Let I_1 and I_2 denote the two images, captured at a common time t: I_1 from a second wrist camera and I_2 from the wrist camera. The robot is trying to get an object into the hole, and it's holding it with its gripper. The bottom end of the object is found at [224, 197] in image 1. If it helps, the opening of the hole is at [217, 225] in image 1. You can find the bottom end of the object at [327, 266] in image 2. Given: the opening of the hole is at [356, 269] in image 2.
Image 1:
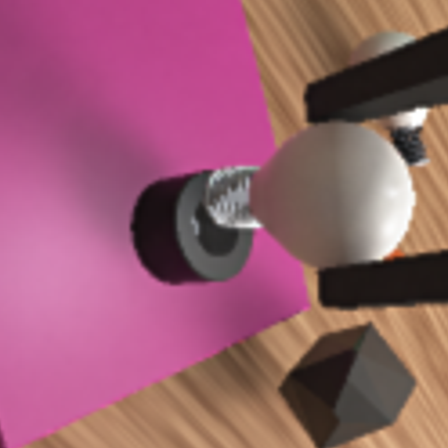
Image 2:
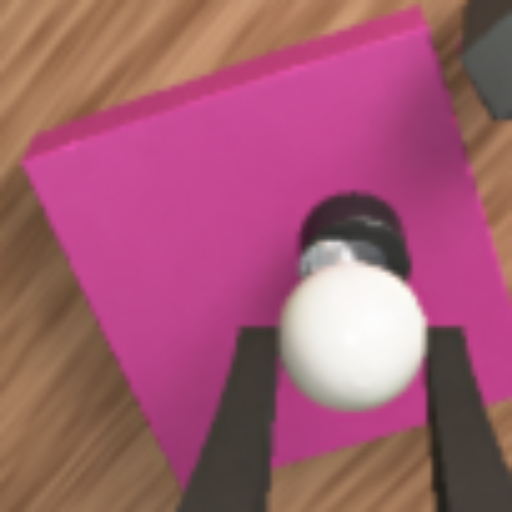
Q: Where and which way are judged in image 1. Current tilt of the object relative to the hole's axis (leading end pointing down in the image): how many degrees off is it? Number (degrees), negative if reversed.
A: -6

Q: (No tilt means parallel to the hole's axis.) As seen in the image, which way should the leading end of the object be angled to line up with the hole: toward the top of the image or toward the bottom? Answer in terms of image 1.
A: bottom

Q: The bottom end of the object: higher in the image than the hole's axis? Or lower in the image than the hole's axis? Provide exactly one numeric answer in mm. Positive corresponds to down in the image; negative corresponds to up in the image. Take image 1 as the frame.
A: -5.3

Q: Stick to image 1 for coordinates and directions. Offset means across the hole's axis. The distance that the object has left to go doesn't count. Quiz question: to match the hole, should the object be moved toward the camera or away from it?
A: Toward it
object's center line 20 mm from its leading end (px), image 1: [303, 196]
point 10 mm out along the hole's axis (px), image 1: [255, 220]
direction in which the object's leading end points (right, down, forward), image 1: [-0.67, -0.17, 0.72]
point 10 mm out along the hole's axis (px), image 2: [359, 294]
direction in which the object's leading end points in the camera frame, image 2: [-0.17, -0.47, 0.87]
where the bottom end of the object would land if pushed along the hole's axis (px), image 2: [327, 264]
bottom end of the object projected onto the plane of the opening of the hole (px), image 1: [221, 197]

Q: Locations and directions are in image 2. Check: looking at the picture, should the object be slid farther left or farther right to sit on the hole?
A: Farther right

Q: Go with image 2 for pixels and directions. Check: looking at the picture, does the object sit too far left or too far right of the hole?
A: Too far left
